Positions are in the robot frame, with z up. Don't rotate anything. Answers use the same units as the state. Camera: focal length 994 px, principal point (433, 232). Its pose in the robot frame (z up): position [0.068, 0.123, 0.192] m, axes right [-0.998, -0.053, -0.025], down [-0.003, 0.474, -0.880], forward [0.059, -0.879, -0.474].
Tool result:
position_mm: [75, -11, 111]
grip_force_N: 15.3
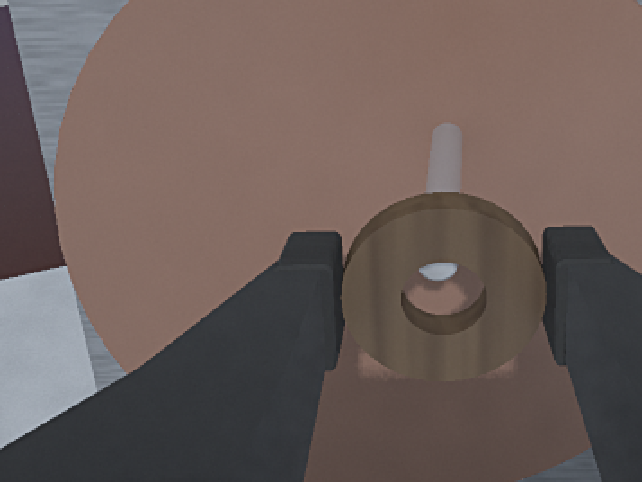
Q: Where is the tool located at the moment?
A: [75, -11, 111]

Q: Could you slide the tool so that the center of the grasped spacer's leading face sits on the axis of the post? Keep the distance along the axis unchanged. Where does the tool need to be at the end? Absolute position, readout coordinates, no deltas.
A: [76, -11, 112]
